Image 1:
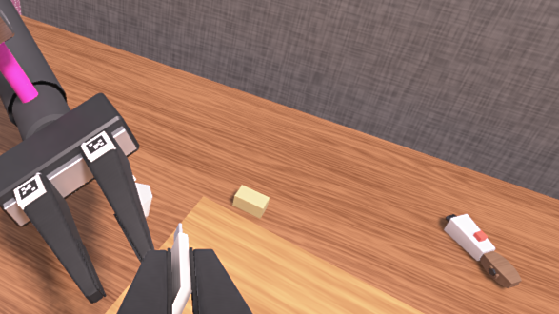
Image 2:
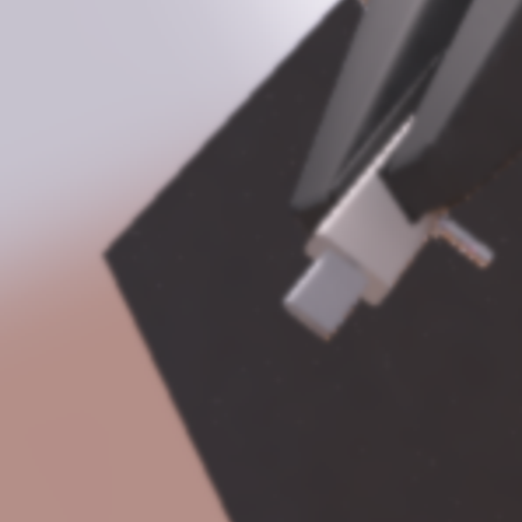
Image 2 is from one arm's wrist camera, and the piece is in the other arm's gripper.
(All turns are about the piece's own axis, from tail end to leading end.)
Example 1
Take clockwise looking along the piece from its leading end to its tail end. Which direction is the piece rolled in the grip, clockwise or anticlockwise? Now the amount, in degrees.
Anticlockwise, 23°
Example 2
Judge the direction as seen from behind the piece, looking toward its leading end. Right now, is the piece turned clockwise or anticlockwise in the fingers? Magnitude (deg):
Clockwise, 23°
